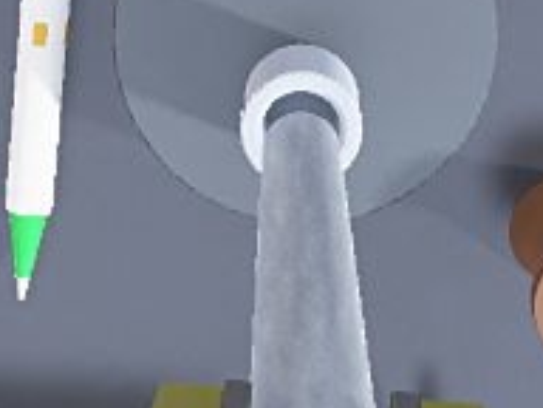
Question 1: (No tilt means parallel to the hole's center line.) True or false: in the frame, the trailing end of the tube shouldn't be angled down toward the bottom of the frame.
False
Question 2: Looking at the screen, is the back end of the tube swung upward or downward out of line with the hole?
upward
